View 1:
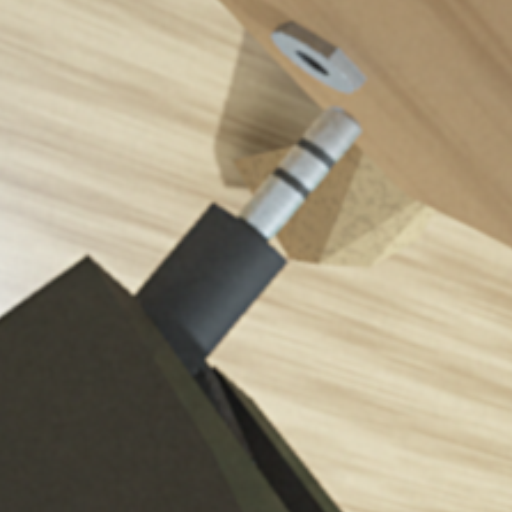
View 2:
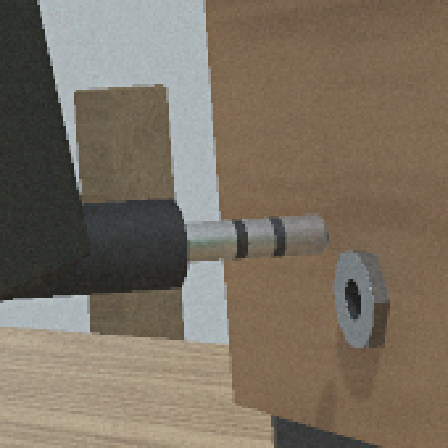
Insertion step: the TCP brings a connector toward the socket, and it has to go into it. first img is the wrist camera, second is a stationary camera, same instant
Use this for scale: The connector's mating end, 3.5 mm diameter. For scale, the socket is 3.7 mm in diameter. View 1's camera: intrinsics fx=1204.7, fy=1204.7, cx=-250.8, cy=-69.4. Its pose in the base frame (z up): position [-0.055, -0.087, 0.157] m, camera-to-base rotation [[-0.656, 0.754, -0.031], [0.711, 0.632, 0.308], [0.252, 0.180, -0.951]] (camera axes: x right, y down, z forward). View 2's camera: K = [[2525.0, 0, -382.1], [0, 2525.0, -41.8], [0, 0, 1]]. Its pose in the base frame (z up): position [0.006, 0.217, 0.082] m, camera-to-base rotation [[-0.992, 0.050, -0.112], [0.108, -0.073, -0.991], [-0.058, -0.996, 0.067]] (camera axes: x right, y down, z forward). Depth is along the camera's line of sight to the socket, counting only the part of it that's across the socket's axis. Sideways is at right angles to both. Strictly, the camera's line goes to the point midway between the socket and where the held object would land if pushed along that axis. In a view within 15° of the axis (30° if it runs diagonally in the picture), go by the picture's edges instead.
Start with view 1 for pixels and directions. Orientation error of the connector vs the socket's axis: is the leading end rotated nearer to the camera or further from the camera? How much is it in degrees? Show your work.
If it were straight, the connector would be seen about 78° from end-on
It's seen about 78° from end-on
Its tail end leans 78 - 78 = 0°
So: 0°
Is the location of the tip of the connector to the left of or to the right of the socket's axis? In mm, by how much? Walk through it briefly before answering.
Leading end at [347, 115], socket at [311, 62]
Gap along the axis ≈ 2.9 mm
Pushed straight in, it lands at [368, 91]
Its miss has a component of 61.8 px to the right
Scale that way ≈ 11.72 px/mm
Offset = 61.8 / 11.72 = 5.3 mm
So: 5.3 mm right
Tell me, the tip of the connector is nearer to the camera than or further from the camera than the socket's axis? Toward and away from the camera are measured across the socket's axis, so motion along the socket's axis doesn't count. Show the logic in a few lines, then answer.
View 1: leading end at [347, 115], socket at [311, 62]
View 2: leading end at [323, 233], socket at [353, 299]
Let g be the gap along the axis, d the offset away from view 1's camera, and s the offset to the right in view 1
s ≈ 5.3 mm
In view 1 it looks 2.0 mm out along the axis: 0.97 g + 0.23 d = 2.0
In view 2 it looks -6.0 mm across the axis (down is positive): 0.8 d - 0.61 s = -6.0
Solving: g = 2.9 mm, d = -3.5 mm
So: nearer
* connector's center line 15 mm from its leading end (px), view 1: [242, 240]
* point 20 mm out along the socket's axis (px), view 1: [177, 220]
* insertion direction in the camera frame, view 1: [0.66, -0.75, 0.03]
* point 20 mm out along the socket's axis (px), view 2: [139, 314]
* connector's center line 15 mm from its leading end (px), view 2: [162, 244]
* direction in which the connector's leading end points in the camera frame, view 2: [0.99, -0.05, 0.11]
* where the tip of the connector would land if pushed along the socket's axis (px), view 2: [354, 231]
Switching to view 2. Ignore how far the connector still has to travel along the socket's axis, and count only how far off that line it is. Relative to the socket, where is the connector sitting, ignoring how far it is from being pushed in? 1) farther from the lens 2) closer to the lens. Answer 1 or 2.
2
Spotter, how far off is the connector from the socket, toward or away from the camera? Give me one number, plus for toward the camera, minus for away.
+2.0 mm
